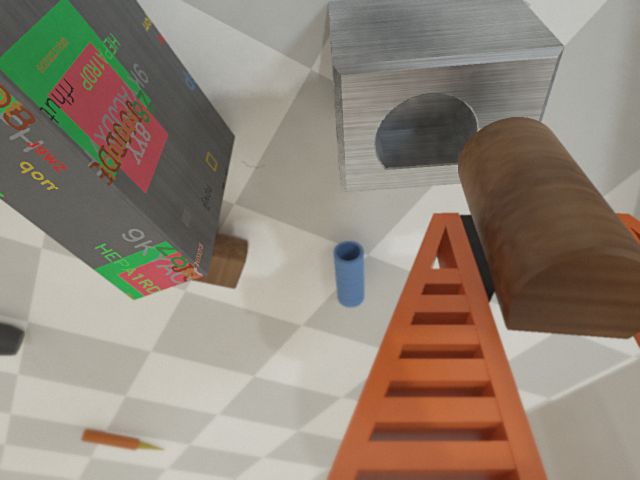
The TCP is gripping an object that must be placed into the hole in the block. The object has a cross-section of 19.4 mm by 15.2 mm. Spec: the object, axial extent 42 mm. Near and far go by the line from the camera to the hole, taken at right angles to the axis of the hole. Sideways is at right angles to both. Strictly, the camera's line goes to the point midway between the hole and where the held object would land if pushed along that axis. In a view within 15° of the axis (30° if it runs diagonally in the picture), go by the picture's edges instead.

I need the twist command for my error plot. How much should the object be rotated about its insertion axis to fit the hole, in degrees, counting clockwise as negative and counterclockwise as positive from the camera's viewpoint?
4.9°

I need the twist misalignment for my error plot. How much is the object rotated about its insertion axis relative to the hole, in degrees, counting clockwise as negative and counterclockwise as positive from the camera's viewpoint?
-4.9°

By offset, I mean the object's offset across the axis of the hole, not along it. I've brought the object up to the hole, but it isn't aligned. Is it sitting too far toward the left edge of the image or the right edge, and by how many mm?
The right edge, 13.2 mm

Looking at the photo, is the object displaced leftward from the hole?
No

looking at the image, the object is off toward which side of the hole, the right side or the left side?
the right side

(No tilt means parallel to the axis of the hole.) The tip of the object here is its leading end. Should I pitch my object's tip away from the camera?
No.
